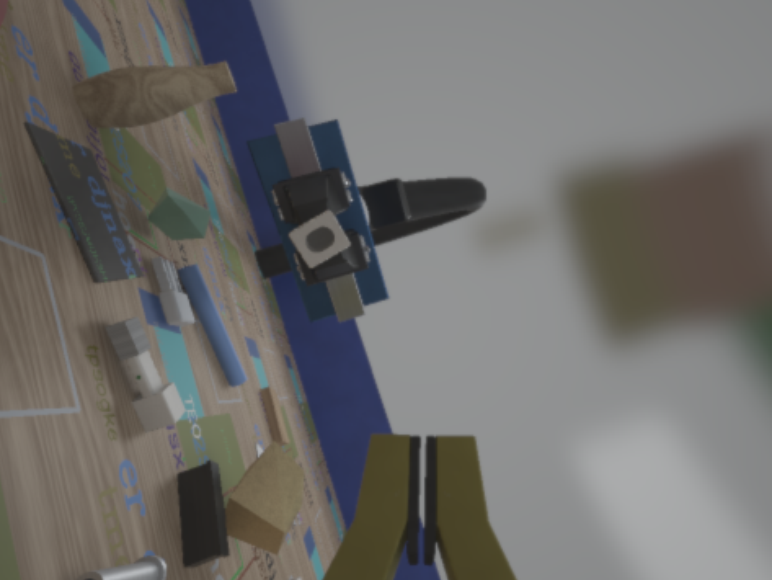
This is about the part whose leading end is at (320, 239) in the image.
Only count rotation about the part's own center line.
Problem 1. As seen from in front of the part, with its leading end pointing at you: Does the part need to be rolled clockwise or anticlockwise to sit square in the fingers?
clockwise
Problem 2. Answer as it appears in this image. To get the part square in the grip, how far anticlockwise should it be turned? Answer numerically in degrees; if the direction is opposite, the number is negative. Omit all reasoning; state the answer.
-14
